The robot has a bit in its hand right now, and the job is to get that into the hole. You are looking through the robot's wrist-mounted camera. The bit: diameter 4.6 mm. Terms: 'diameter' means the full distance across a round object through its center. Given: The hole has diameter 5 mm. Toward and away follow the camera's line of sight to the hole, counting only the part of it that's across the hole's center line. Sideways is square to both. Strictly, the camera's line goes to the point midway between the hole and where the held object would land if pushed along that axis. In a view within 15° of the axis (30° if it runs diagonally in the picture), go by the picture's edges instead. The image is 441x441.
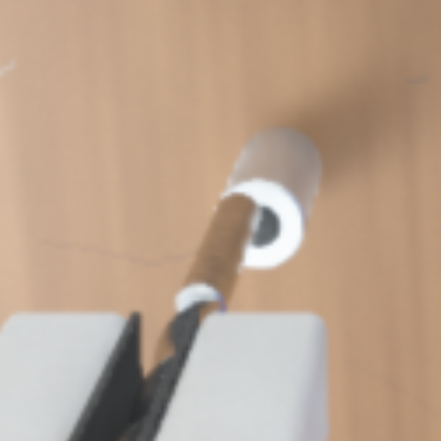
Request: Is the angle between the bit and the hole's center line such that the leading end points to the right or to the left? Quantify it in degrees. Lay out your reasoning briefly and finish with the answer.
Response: Leading end at (239, 211)
20 mm back along its center line: (211, 279)
If it were straight, that would be at (211, 279)
The difference has a component of 0.0 px to the left
At about 10.68 px/mm, that's 0.0 / 10.68 = 0.0 mm
Its rear end leans asin(0.0 / 20) = 0° that way
So: 0°
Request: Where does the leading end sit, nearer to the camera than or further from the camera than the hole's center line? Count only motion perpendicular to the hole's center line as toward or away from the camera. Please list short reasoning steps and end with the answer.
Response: Leading end at (239, 211), hole at (258, 226)
Gap along the axis ≈ 5.7 mm
Pushed straight in, it lands at (246, 195)
Its miss has a component of 24.6 px nearer to the camera
Scale that way ≈ 8.9 px/mm
Offset = 24.6 / 8.9 = 2.8 mm
So: nearer
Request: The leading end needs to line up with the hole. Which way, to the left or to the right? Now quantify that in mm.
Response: 2.5 mm right
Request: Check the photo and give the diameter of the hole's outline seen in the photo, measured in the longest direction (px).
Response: 46
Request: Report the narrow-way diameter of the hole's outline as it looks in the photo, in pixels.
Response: 44
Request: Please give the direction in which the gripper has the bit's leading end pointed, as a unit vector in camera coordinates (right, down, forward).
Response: [0.00, -0.17, 0.98]
